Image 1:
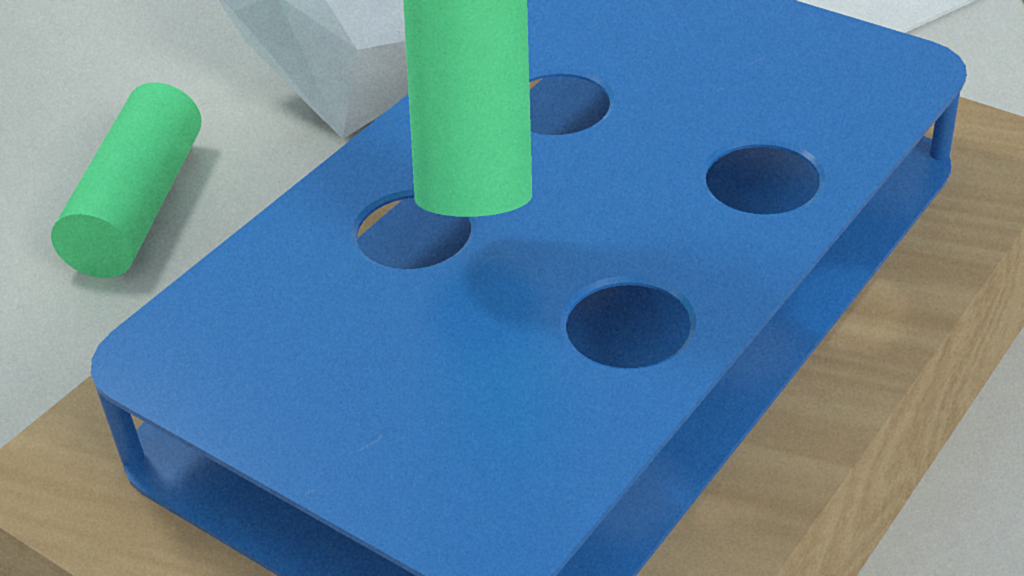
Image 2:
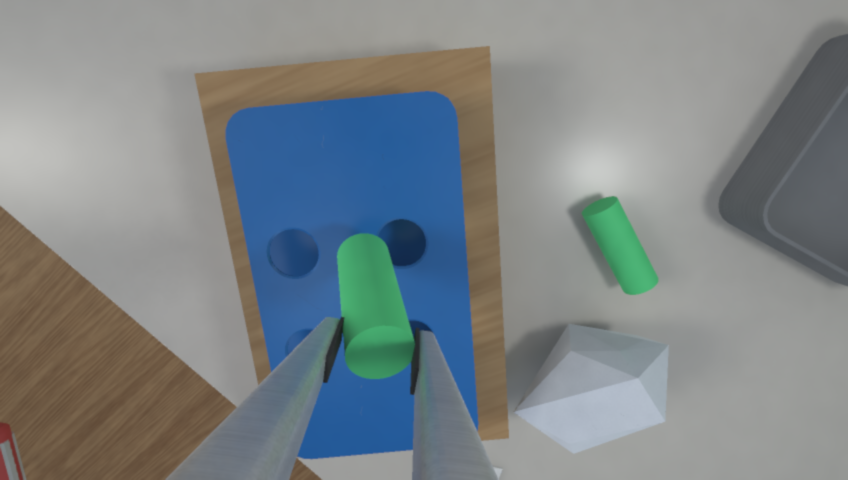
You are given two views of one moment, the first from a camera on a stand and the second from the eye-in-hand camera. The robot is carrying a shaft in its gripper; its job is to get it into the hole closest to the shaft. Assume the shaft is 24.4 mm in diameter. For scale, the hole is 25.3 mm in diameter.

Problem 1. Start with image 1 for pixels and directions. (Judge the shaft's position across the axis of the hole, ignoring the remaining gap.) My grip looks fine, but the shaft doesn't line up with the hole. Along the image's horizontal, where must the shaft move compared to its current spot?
To the left of it.

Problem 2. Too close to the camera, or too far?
Too close.

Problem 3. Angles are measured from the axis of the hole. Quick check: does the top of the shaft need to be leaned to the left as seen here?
Yes.

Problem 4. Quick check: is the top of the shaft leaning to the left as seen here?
No.

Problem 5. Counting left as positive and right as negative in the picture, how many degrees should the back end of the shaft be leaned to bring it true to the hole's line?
4°

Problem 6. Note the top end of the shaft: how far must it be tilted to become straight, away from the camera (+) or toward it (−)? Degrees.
-19°
